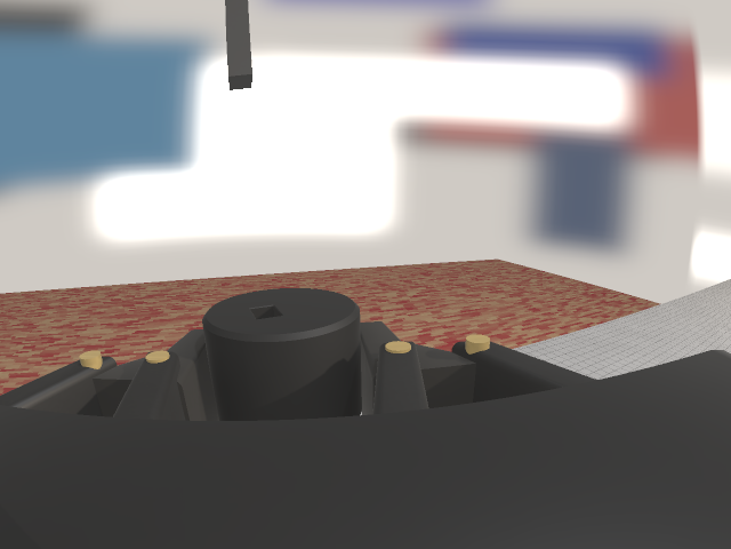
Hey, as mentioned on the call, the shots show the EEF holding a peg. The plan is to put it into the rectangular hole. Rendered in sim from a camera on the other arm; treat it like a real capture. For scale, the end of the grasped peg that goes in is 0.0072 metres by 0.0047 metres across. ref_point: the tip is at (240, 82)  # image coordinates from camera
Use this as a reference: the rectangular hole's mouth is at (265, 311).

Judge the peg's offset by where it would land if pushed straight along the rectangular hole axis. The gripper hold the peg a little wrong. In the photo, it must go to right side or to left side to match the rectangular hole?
Right side
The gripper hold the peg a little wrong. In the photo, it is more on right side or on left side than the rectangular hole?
Left side
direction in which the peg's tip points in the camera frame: [0.13, 0.99, 0.10]
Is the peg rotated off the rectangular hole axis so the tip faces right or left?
right
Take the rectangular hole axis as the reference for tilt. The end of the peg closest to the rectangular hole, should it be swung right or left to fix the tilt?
It should be swung left.
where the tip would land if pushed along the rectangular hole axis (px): (250, 309)
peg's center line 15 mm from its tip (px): (236, 21)
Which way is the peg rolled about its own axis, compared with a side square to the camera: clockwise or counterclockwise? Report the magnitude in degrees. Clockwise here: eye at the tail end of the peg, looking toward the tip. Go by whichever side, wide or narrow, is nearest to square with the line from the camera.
counterclockwise, 1 deg
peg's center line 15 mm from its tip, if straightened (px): (242, 15)
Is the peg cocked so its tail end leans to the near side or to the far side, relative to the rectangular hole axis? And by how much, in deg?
far side, 9 deg
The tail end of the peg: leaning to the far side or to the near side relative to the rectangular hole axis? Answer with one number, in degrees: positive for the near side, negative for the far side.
-9
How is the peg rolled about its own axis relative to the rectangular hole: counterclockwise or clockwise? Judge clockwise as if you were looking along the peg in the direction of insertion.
clockwise
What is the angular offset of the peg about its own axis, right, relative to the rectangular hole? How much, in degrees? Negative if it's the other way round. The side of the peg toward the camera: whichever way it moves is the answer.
-9
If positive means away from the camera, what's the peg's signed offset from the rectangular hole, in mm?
+2.7 mm
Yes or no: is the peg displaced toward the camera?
No
